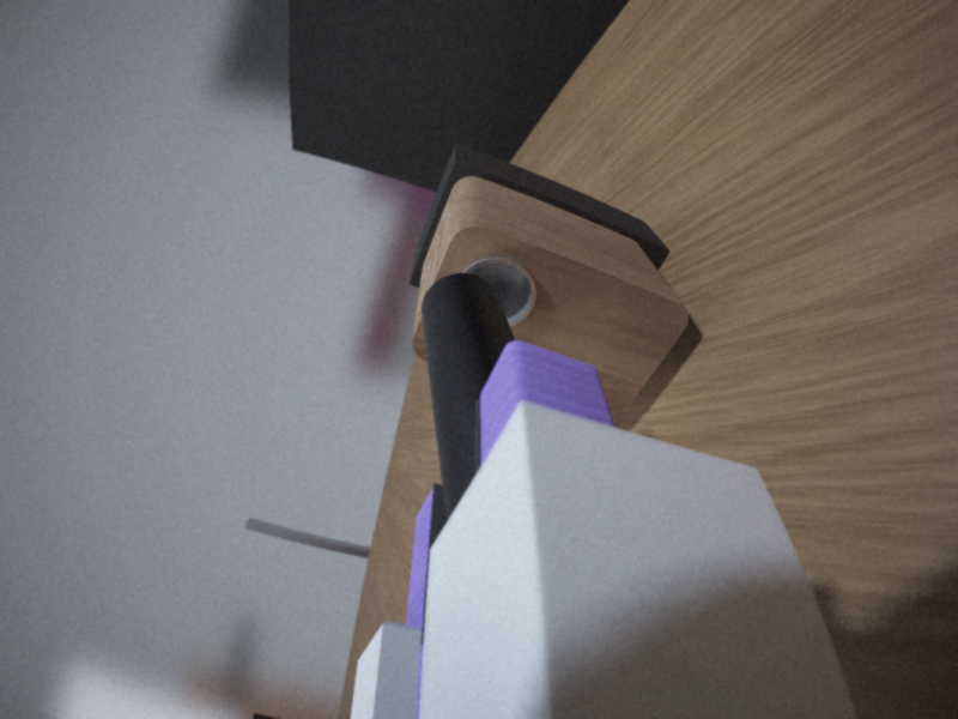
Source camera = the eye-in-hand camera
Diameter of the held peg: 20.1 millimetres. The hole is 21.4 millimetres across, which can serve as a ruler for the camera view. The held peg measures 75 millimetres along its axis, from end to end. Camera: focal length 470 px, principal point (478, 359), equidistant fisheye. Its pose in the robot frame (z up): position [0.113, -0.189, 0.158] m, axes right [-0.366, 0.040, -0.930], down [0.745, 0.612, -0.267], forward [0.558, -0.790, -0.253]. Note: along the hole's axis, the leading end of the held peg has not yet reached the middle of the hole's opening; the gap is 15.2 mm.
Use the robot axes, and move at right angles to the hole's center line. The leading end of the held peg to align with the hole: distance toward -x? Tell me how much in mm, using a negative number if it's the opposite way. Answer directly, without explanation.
-1.4
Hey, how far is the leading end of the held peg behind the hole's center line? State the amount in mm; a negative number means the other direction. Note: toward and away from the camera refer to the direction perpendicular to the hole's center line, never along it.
-6.2
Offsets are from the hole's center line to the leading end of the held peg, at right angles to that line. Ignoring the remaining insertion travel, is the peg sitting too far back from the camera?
No.
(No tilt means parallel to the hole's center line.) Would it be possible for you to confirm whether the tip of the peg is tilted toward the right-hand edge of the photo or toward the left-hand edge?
It is tilted toward the left-hand edge.
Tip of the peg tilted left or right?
Left
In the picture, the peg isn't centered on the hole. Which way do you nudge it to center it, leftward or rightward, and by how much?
Rightward, 9.8 mm
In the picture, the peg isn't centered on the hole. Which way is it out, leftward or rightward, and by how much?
Leftward, 9.8 mm
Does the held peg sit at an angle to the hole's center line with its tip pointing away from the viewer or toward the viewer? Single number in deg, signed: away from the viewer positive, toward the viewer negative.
+2
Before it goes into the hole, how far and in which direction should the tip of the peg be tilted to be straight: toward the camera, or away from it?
2° toward the camera
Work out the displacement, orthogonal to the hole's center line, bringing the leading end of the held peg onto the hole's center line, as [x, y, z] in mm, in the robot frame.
[1.4, 0.0, -11.5]
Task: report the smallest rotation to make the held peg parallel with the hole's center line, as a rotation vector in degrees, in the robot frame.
[6, 0, -5]
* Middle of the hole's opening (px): (495, 296)
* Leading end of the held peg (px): (460, 308)
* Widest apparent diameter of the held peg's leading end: 78 px
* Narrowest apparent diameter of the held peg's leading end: 67 px
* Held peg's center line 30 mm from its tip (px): (478, 379)
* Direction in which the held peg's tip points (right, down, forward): [-0.16, -0.58, 0.80]
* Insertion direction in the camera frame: [-0.04, -0.62, 0.79]
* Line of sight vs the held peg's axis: 30°
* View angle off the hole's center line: 31°
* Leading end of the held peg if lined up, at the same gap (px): (499, 325)
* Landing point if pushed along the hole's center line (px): (460, 280)
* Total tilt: 7°
